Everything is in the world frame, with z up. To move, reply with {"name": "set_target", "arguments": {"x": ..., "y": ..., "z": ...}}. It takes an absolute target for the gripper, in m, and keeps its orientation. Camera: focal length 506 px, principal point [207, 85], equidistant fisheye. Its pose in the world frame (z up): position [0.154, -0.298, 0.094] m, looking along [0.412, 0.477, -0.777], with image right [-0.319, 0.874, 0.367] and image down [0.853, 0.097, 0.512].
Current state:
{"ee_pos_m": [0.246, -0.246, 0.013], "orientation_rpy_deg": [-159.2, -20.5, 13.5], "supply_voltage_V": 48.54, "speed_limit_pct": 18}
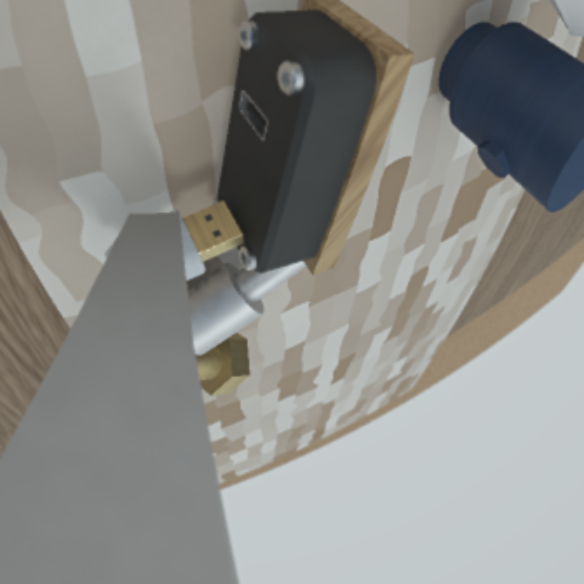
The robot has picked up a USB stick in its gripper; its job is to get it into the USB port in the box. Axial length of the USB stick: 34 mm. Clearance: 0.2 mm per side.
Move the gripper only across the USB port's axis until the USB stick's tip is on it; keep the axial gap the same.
{"name": "set_target", "arguments": {"x": 0.215, "y": -0.253, "z": 0.010}}
